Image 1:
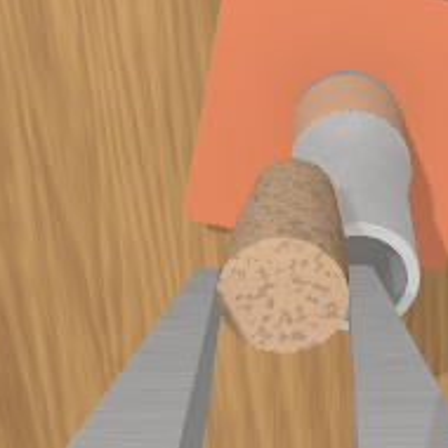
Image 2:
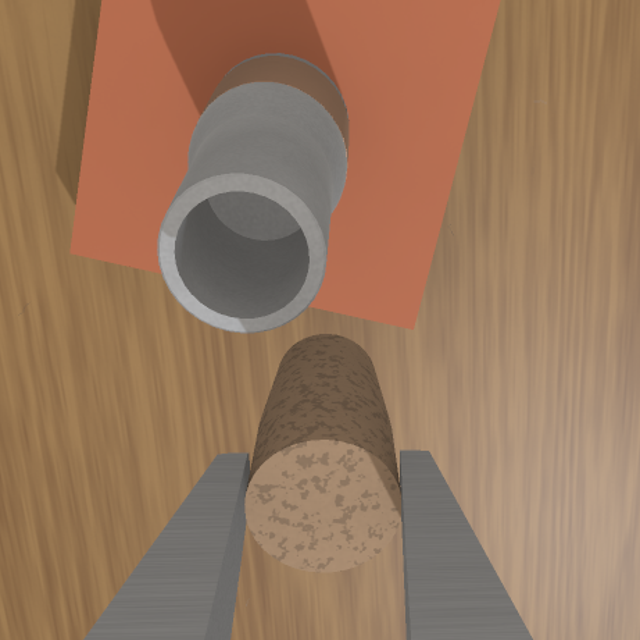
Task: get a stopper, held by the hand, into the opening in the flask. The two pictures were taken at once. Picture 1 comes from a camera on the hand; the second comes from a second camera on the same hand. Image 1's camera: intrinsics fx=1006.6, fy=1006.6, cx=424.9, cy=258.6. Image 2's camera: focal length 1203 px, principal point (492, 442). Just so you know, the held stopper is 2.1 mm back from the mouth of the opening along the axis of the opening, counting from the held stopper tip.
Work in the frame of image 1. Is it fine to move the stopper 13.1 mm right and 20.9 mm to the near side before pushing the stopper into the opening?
Not yet. That move goes the wrong way. Shift the stopper 13.1 mm right and 20.9 mm to the far side. Then push it straight in.
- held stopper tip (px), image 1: (294, 196)
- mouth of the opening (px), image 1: (357, 279)
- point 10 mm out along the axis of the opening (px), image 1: (359, 303)
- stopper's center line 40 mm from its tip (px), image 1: (283, 292)
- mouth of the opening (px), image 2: (242, 256)
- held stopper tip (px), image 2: (326, 378)
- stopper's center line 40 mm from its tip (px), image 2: (324, 502)
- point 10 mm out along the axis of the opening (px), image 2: (236, 277)
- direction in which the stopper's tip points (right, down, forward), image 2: [-0.11, -0.48, 0.87]
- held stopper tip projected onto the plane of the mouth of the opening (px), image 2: (327, 373)
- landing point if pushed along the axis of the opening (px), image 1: (294, 192)
